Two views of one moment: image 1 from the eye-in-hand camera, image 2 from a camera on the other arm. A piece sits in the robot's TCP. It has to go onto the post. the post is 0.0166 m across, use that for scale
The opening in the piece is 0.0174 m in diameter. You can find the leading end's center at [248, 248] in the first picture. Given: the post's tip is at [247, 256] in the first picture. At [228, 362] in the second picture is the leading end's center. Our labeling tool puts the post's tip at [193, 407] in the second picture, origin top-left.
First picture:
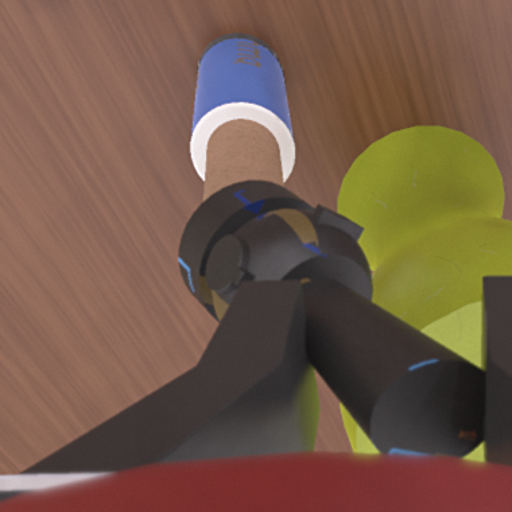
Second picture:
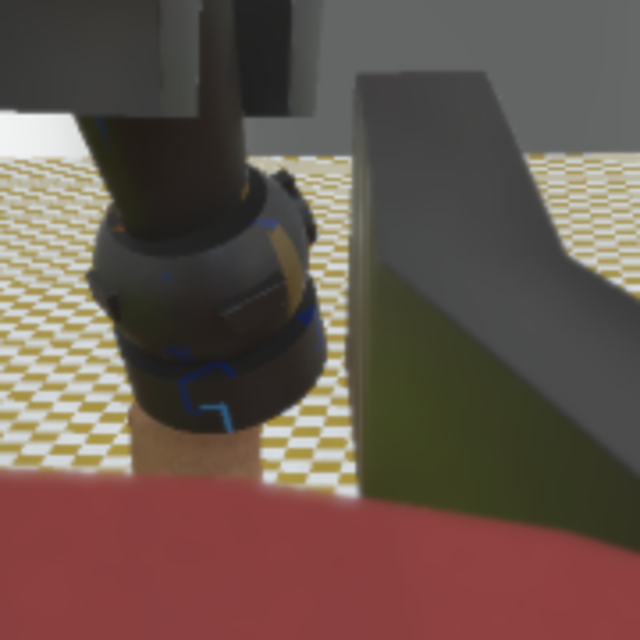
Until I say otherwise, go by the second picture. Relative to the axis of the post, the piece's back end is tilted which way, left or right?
Left
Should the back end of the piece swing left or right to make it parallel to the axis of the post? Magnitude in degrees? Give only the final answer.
9° right
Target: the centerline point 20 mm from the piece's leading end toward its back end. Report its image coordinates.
[195, 238]
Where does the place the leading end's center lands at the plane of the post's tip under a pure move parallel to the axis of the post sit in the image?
[231, 415]
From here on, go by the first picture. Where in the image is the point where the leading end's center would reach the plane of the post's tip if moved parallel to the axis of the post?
[247, 229]
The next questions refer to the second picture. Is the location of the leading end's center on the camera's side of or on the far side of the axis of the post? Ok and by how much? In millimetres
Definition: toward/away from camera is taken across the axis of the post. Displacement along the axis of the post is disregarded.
3 mm to the camera's side
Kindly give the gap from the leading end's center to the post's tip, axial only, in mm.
7
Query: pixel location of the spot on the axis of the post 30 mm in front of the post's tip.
[181, 175]
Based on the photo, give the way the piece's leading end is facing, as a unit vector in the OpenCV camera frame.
[0.19, 0.77, 0.61]
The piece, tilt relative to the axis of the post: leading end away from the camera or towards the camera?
Away
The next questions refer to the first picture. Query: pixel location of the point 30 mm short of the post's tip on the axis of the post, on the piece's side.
[250, 354]
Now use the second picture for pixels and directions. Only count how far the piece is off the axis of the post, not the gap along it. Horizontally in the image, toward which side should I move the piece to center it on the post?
The left.
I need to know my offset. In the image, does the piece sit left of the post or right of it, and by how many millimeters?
Right of it, 5 mm
